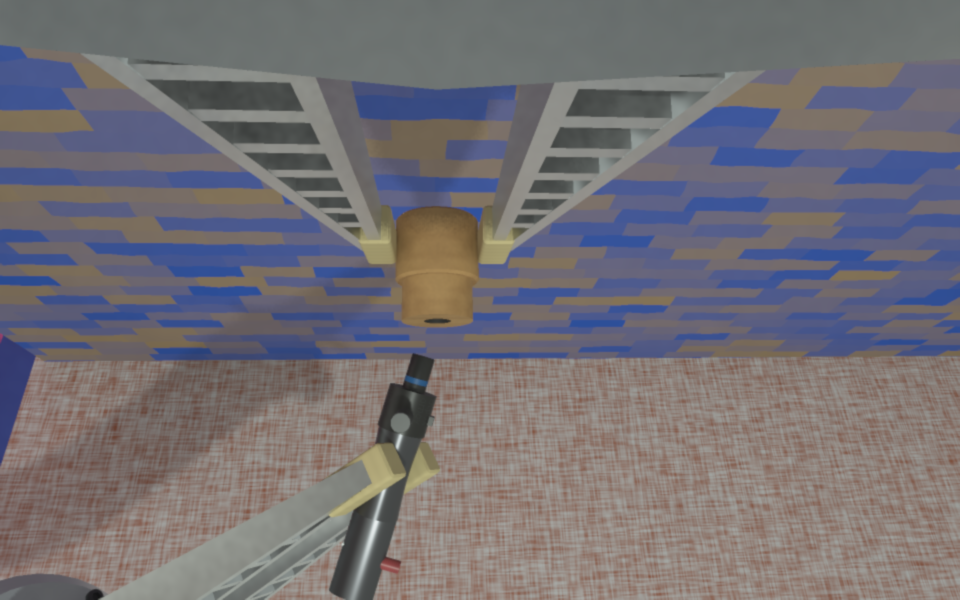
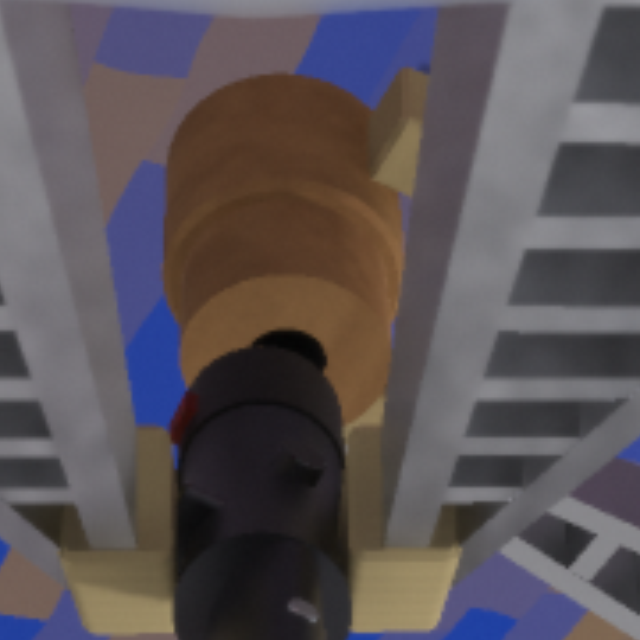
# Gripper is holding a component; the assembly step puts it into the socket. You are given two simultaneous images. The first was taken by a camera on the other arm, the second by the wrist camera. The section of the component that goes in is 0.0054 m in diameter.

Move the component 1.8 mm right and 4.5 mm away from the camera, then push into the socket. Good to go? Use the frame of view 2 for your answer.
Not yet. Swing the component's back end 19° away from the camera, pivoting on its tip. Then make that move, and push it straight in.
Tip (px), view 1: (423, 356)
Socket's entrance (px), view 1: (437, 321)
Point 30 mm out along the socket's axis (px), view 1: (437, 458)
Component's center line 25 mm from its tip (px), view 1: (391, 463)
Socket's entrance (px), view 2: (286, 360)
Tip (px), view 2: (261, 380)
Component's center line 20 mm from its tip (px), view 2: (262, 495)
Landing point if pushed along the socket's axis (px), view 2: (260, 313)
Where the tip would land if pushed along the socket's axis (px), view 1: (423, 324)

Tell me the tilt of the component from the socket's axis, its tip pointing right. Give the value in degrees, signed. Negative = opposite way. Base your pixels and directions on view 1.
17
